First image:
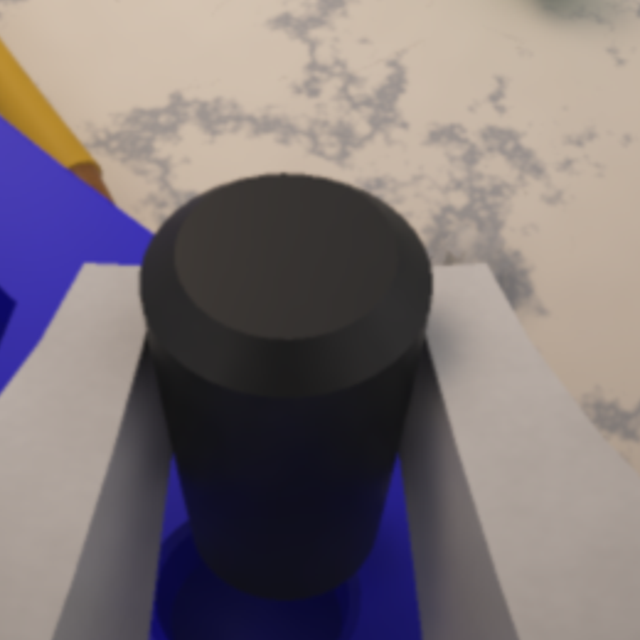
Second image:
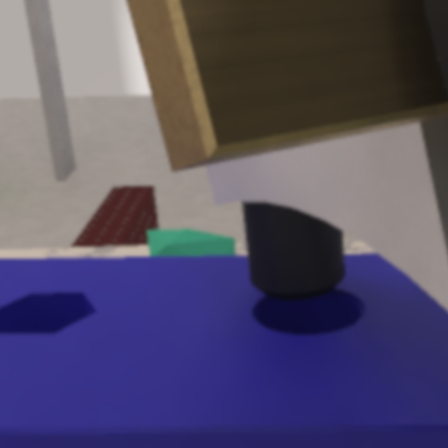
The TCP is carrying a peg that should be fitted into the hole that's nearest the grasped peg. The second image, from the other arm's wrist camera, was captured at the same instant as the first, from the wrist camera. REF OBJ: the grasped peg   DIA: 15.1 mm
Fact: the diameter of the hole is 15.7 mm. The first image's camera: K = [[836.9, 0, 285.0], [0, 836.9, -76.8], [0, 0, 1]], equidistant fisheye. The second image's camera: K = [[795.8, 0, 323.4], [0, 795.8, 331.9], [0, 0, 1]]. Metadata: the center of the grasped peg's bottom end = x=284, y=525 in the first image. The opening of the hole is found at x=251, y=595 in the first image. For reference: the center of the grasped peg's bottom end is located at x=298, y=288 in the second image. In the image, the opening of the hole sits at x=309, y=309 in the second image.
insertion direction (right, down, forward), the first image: [0.00, 0.85, 0.53]
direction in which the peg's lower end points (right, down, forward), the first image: [0.00, 0.89, 0.46]
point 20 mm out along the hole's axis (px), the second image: x=305, y=180
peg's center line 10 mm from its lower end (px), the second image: x=293, y=227
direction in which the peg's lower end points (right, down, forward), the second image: [0.07, 0.92, 0.39]
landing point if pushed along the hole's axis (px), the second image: x=299, y=291
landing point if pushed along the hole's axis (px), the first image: x=284, y=527
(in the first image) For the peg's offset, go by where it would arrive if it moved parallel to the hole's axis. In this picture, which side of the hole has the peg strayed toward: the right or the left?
It has strayed toward the right.
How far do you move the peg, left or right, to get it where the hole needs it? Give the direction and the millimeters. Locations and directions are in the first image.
3 mm left
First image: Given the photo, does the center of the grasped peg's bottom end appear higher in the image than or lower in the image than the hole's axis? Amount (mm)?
6 mm higher
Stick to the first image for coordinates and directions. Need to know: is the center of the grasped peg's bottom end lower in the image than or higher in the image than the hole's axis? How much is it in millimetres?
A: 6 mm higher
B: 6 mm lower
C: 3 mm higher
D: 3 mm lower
A
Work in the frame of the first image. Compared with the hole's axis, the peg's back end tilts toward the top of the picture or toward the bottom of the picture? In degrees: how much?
5° up
